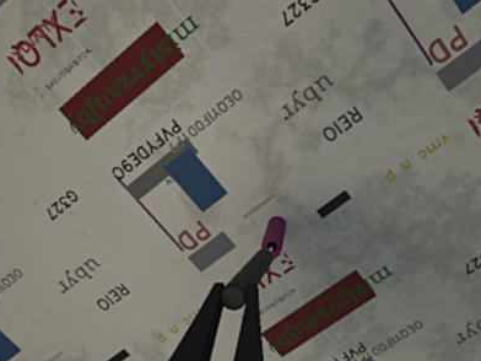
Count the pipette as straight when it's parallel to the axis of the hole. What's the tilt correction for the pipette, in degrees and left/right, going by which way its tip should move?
5° left
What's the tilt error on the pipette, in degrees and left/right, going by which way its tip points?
5° right
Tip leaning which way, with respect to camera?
Away from the camera.
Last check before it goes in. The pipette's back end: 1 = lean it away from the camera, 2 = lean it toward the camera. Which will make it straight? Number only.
1
